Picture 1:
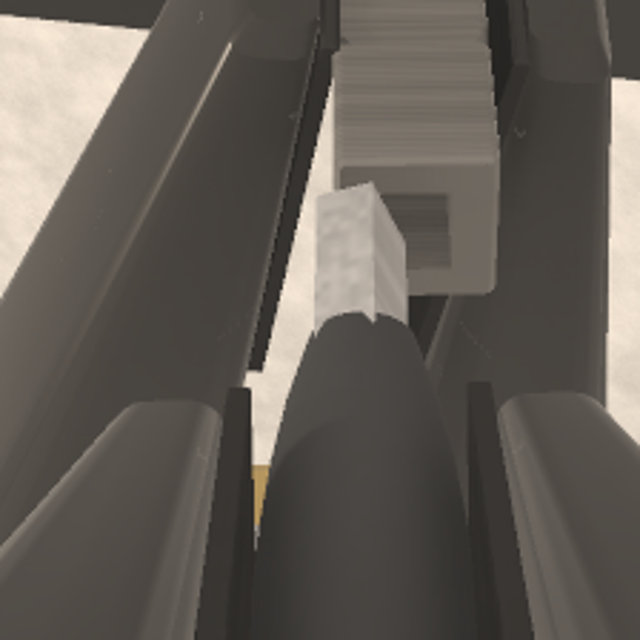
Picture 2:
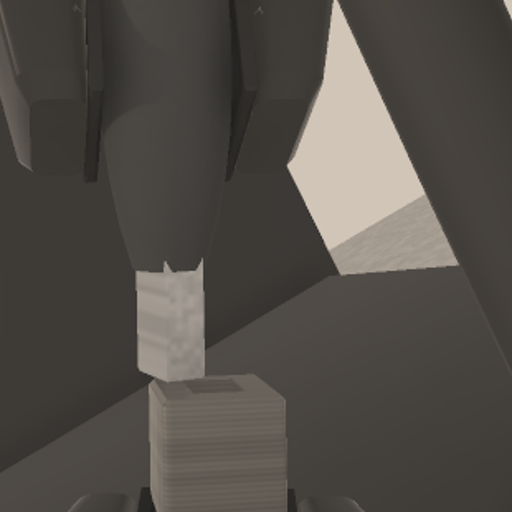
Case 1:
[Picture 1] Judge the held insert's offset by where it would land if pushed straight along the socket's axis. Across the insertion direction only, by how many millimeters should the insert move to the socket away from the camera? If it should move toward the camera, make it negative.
+2.1 mm
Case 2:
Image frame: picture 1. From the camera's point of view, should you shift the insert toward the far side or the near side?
The far side
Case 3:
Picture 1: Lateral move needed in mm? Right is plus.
3.1 mm
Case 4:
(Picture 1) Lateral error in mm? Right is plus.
-3.1 mm
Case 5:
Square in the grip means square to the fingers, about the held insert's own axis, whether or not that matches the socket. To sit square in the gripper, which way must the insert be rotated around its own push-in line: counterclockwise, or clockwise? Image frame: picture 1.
It must be rotated clockwise, by 19.6 degrees.
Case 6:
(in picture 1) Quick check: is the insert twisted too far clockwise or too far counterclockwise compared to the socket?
counterclockwise
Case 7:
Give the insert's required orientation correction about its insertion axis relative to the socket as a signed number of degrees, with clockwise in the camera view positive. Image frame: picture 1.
19.6°
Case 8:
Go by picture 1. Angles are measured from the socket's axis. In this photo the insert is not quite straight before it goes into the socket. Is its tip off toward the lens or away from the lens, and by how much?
Toward the lens, 3.3°
